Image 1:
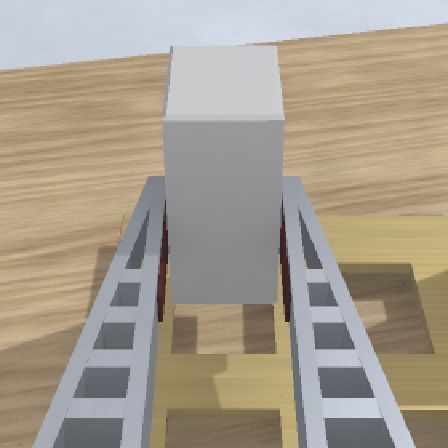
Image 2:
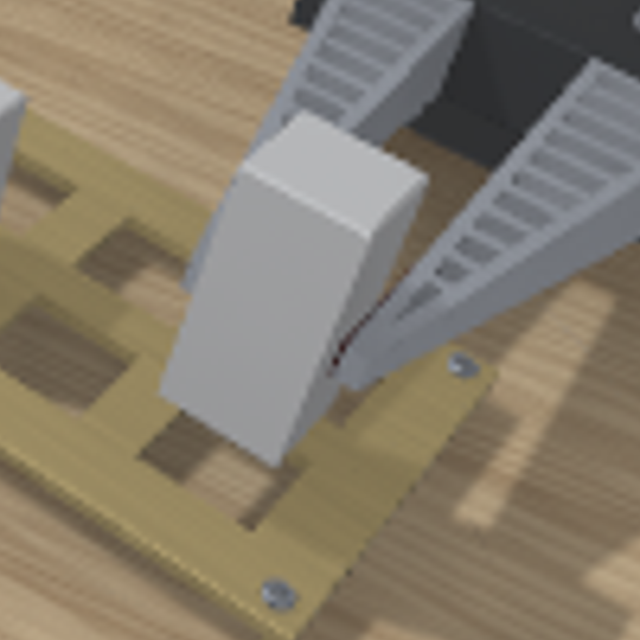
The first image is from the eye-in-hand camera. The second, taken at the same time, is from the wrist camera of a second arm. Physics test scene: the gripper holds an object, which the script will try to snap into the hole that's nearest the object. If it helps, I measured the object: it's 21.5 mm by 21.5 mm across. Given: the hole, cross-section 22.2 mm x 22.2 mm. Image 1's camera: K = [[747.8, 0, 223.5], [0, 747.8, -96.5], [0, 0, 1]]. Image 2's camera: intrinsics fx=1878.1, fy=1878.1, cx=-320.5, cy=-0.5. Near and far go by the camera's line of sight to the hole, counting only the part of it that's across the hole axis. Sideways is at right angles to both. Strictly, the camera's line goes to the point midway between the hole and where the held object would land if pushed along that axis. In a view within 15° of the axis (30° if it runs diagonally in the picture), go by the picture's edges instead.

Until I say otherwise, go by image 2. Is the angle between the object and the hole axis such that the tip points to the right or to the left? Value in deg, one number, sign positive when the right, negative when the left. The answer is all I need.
-1
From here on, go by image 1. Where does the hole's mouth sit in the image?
(223, 305)
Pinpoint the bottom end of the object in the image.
(224, 260)
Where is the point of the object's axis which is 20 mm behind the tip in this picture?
(223, 192)
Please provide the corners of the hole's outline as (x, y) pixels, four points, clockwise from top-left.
(177, 263), (270, 263), (276, 353), (171, 353)
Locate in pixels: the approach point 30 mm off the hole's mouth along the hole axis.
(224, 207)
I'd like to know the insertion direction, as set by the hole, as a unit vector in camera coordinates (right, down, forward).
[0.00, 0.91, 0.42]
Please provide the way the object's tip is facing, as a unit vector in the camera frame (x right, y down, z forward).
[0.00, 0.90, 0.43]
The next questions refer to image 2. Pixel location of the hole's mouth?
(223, 458)
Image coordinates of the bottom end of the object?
(244, 400)
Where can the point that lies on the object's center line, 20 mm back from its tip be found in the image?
(280, 311)
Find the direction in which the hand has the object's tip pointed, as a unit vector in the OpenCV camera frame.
[-0.11, 0.83, 0.55]
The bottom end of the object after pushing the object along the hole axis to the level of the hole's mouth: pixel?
(222, 459)
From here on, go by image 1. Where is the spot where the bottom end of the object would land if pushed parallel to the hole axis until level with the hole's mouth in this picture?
(224, 304)
